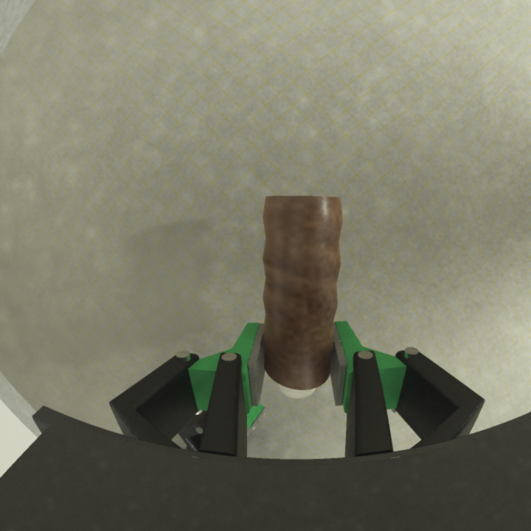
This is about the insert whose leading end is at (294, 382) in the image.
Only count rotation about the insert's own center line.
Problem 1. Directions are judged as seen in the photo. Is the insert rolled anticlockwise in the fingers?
Yes
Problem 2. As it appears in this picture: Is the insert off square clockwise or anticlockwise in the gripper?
Anticlockwise
